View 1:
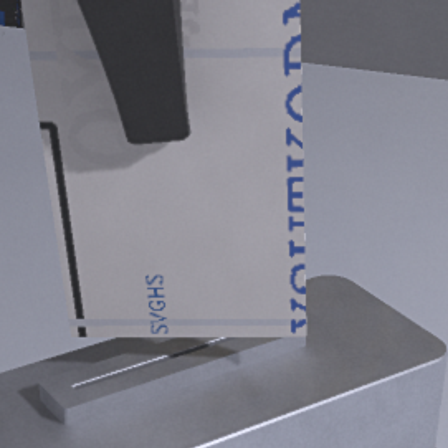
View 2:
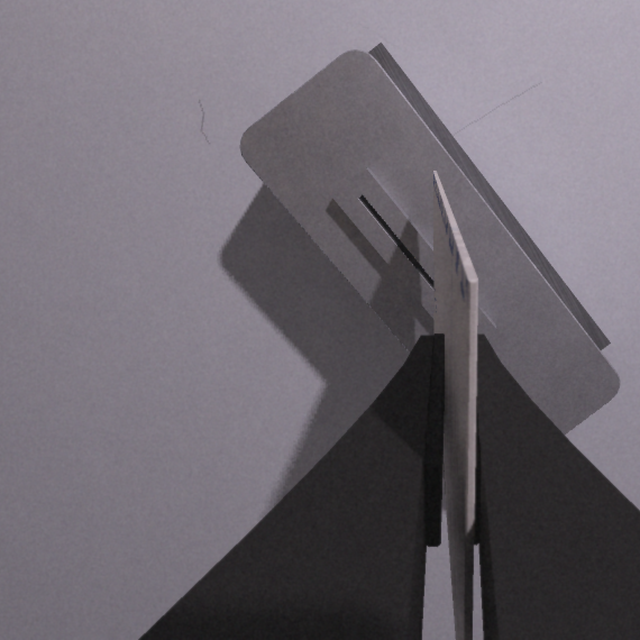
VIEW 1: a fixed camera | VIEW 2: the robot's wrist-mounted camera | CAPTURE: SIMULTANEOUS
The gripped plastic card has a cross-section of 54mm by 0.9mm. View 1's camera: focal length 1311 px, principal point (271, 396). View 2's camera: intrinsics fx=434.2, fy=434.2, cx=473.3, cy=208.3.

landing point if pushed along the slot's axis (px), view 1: (188, 367)
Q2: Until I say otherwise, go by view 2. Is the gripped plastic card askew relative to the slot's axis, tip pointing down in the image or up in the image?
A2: up
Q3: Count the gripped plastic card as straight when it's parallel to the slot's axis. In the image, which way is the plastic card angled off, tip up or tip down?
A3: Tip up
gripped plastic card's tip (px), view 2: (435, 263)
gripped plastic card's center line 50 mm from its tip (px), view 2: (446, 351)
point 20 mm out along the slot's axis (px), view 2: (412, 285)
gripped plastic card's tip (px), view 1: (188, 336)
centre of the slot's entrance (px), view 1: (178, 354)
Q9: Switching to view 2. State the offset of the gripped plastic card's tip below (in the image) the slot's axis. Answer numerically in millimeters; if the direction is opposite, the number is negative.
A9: -3
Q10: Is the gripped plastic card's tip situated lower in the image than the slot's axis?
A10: no
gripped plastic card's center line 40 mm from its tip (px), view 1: (175, 178)
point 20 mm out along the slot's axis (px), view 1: (178, 279)
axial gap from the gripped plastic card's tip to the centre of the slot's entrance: 8 mm
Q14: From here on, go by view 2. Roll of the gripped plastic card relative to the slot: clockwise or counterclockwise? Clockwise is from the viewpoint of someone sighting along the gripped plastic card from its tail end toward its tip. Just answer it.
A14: clockwise
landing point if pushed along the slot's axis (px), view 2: (435, 256)
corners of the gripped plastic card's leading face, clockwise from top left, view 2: (433, 175), (436, 175), (437, 343), (434, 343)
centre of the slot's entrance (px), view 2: (417, 265)
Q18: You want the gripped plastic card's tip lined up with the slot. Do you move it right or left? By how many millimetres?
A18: left, 6 mm
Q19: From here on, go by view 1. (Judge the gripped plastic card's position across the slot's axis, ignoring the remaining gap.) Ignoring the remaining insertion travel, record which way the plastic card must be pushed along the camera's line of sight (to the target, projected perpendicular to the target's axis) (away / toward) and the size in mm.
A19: Away, 6 mm
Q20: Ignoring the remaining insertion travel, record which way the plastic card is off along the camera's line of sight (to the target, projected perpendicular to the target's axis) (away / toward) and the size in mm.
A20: Toward, 6 mm
